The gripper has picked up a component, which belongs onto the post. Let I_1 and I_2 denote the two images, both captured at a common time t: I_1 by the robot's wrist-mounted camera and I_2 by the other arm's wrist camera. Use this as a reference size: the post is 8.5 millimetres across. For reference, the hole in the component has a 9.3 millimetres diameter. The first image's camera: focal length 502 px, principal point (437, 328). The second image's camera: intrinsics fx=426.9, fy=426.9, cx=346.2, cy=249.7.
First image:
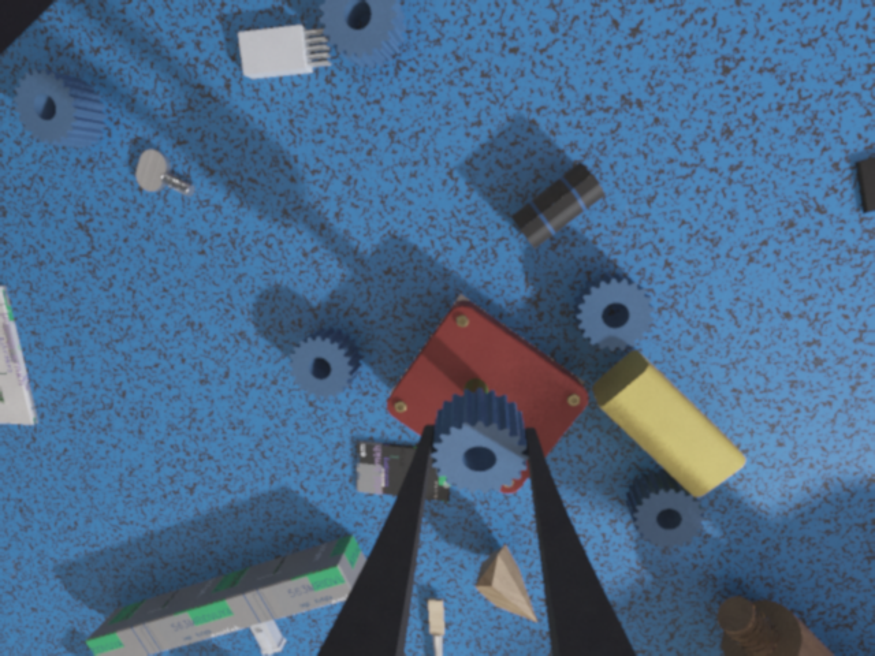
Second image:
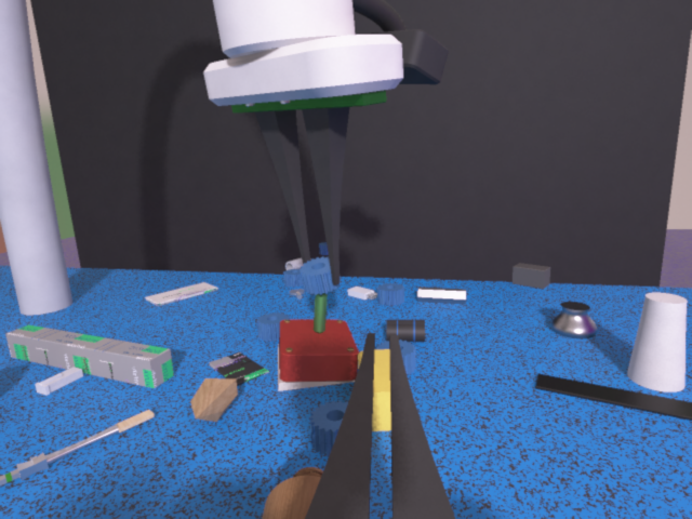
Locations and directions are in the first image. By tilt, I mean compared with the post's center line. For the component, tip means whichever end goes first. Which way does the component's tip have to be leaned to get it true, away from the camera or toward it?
Away
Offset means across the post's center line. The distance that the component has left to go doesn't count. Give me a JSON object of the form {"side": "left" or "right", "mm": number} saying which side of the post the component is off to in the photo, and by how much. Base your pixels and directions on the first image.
{"side": "right", "mm": 1.3}
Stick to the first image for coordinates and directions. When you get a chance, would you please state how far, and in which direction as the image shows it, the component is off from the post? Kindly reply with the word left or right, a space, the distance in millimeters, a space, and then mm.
right 1.3 mm
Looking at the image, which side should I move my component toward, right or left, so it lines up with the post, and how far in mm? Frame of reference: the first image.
Left, 1.3 mm
